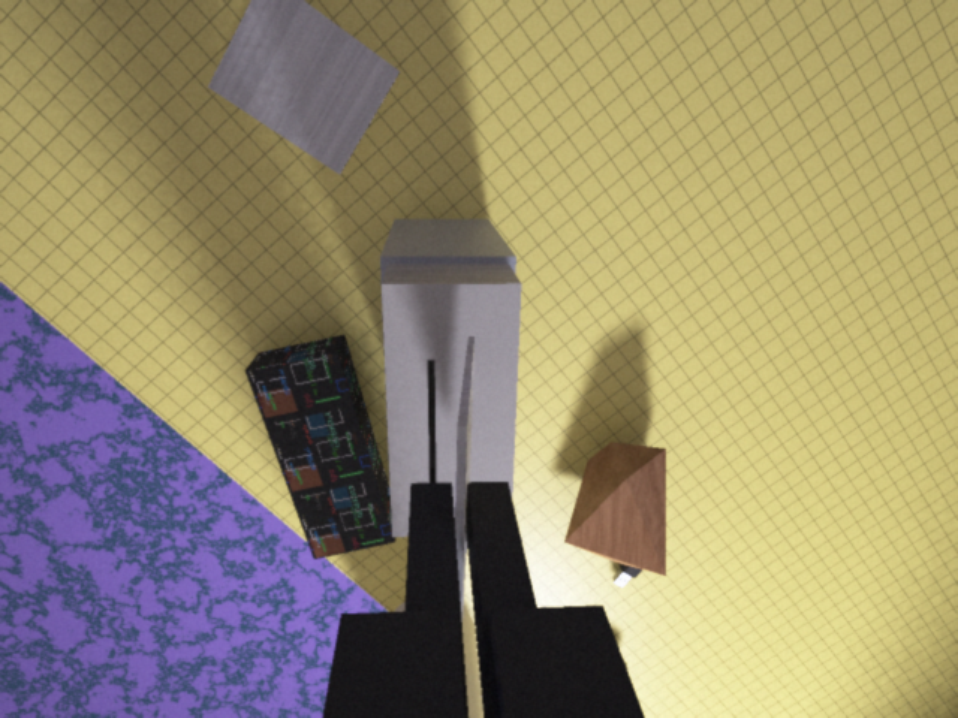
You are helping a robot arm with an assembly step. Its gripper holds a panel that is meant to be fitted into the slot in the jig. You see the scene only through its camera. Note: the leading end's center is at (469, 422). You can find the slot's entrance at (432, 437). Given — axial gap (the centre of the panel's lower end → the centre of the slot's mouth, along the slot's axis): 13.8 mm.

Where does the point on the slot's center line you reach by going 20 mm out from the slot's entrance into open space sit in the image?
(432, 464)

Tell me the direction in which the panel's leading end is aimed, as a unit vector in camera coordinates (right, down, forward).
[0.01, -0.28, 0.96]

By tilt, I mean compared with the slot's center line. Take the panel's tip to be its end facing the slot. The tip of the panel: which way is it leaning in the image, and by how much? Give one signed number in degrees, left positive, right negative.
-5°

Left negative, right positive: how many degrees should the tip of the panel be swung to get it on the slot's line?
-5°

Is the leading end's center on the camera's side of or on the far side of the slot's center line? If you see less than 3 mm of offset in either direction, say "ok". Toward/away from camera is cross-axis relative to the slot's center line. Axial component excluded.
Camera's side

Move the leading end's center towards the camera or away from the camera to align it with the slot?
Away

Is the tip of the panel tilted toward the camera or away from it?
away
